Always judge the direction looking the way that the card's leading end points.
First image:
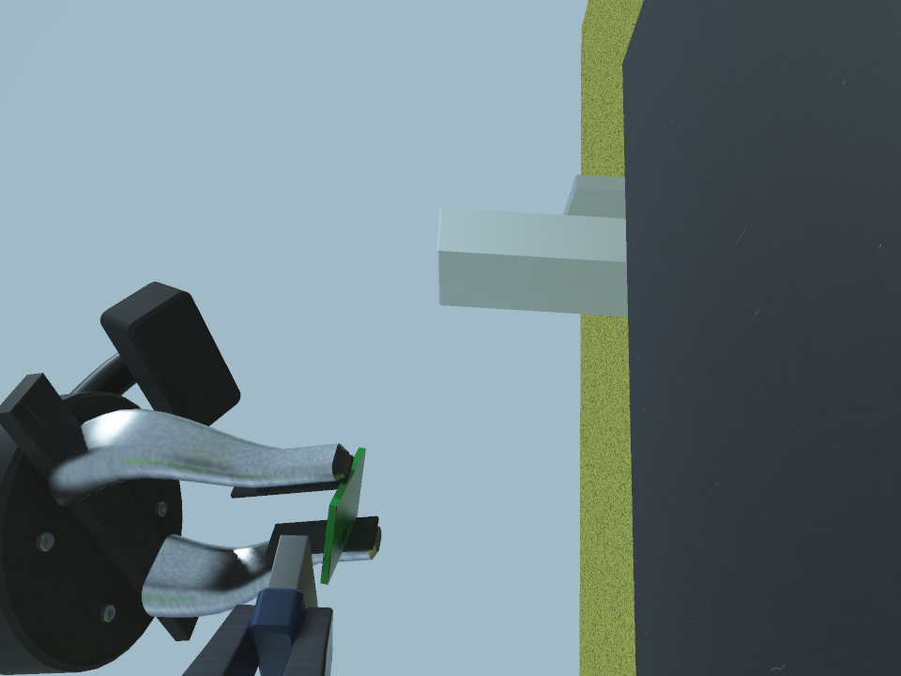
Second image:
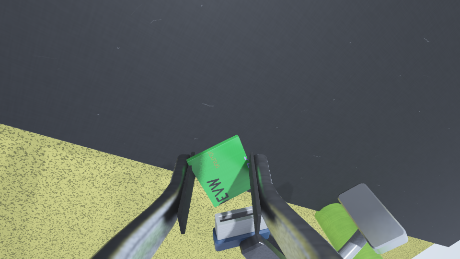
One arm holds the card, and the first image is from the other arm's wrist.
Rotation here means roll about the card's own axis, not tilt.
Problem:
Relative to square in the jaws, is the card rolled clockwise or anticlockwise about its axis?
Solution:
anticlockwise
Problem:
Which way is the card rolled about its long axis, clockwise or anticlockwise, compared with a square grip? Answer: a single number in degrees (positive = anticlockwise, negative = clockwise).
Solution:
19.2
